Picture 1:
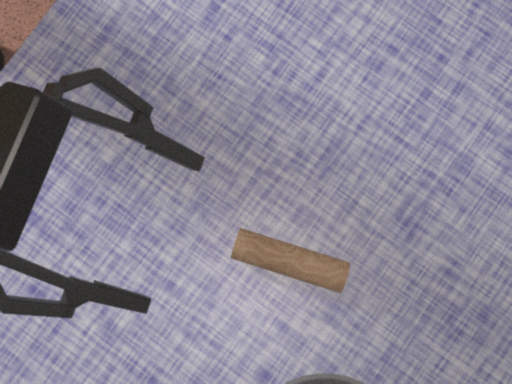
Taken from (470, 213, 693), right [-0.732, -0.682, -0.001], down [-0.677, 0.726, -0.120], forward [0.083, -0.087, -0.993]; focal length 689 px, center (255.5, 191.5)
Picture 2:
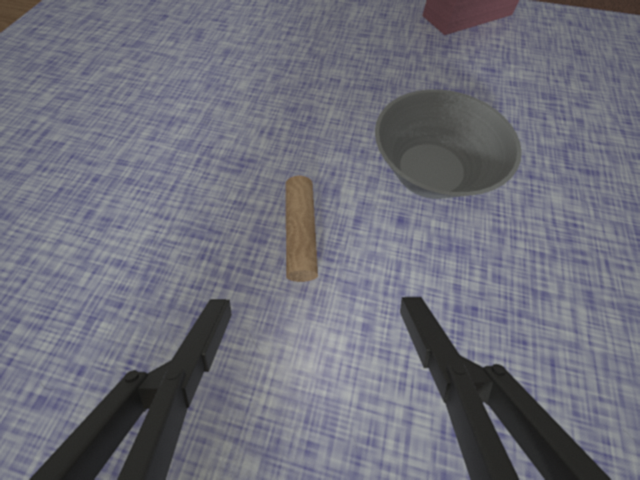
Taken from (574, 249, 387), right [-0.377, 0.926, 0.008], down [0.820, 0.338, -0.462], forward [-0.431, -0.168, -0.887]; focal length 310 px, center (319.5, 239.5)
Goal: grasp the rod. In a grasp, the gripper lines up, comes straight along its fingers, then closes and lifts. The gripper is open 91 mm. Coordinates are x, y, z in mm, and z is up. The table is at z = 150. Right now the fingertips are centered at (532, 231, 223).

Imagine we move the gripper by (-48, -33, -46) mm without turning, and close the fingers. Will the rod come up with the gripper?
No.
